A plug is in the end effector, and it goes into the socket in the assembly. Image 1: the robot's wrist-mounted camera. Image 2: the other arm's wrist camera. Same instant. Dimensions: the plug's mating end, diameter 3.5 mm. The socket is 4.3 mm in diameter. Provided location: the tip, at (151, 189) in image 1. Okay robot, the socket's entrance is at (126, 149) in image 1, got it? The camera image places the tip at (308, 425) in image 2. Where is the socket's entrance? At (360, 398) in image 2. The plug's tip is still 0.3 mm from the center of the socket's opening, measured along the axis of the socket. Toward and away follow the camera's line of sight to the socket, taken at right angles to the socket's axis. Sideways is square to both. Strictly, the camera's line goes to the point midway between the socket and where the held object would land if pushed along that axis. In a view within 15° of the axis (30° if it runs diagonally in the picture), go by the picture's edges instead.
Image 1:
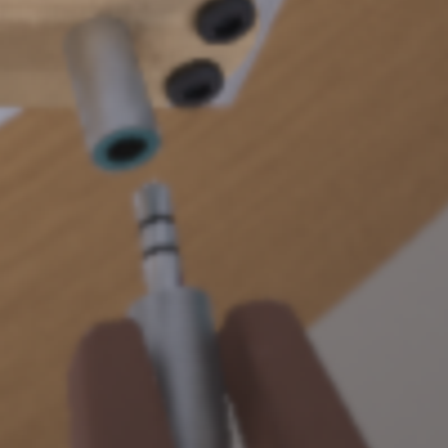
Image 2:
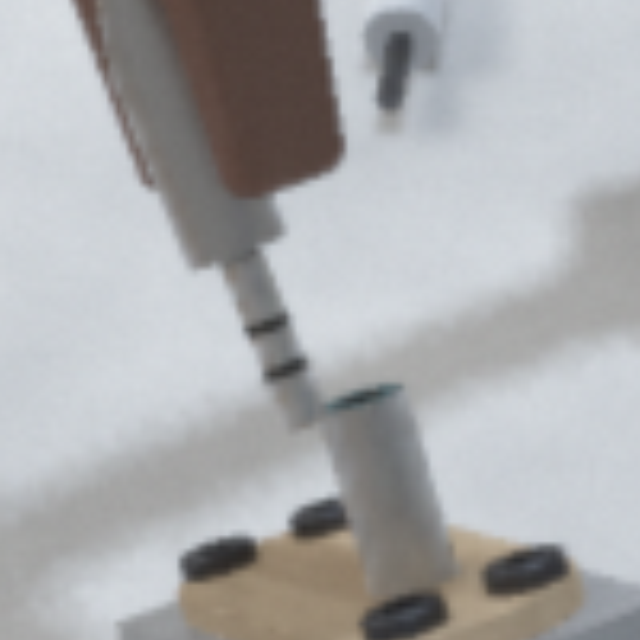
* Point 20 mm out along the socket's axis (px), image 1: (171, 318)
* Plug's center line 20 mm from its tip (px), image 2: (208, 176)
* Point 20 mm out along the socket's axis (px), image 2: (285, 147)
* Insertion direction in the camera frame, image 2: [0.27, 0.95, 0.15]
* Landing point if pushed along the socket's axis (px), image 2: (309, 429)
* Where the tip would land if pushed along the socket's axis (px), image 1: (150, 187)
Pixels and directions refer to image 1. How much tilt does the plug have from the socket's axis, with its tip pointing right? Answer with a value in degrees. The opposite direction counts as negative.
5
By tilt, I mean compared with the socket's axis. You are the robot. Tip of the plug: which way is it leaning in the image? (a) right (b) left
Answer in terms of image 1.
a
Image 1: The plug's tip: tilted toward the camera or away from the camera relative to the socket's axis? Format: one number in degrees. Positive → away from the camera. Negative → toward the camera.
-2
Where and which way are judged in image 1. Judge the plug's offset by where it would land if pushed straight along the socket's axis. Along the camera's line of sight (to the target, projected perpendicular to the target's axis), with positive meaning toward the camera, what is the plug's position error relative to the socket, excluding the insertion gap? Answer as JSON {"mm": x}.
{"mm": -7.5}
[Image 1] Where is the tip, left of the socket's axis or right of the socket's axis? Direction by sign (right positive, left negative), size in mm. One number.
1.3
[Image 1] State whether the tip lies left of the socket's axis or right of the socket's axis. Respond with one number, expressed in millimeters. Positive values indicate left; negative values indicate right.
-1.3
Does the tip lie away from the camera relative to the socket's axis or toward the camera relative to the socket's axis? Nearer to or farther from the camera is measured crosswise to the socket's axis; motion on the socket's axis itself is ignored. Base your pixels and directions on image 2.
Toward
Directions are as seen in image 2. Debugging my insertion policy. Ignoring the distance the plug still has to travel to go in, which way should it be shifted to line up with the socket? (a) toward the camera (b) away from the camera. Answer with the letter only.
b
